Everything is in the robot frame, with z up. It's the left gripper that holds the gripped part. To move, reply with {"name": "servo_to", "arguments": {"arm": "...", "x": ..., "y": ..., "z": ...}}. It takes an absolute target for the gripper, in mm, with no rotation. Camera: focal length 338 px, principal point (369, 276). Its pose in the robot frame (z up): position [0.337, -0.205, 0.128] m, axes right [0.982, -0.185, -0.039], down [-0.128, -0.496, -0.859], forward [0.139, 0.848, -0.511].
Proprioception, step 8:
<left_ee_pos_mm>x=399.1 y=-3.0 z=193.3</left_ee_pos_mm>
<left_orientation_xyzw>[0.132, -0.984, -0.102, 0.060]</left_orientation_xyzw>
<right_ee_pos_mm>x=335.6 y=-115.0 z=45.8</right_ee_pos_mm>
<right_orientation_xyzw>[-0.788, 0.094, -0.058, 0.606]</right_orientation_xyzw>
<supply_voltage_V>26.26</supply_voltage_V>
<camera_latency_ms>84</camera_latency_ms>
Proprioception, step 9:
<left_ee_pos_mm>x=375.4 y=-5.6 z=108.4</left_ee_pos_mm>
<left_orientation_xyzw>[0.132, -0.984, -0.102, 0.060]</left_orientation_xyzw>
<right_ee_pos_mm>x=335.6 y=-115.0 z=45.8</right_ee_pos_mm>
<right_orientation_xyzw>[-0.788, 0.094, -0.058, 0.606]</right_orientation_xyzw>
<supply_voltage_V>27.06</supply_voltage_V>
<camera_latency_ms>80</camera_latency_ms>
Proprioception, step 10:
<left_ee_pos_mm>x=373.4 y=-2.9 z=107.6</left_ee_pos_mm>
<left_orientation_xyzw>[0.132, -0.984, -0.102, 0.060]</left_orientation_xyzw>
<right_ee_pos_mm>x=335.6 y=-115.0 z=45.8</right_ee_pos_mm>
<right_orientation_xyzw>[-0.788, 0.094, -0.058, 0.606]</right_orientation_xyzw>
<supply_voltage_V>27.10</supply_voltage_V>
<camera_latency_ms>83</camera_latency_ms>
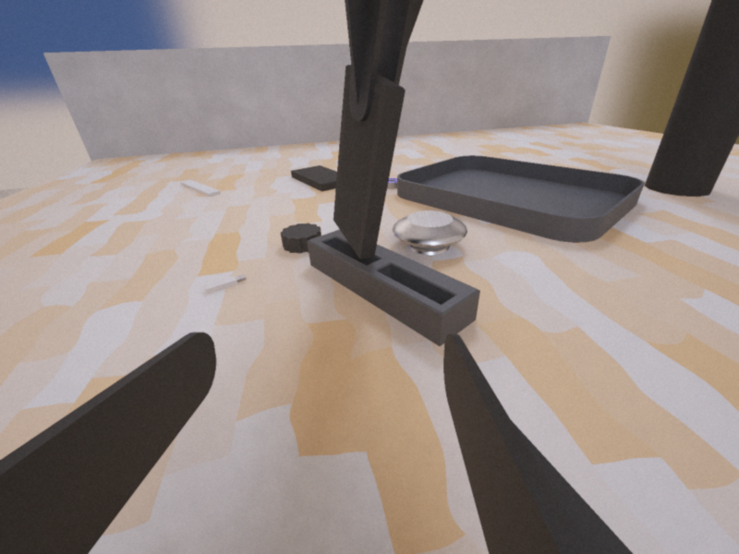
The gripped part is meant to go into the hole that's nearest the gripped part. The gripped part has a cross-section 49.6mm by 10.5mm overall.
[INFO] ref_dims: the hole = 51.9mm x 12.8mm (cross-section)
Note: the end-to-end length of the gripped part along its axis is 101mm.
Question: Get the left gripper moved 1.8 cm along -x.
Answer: {"name": "servo_to", "arguments": {"arm": "left", "x": 355.4, "y": -2.9, "z": 107.6}}
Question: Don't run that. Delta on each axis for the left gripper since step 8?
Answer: x=-25.7 y=0.1 z=-85.7
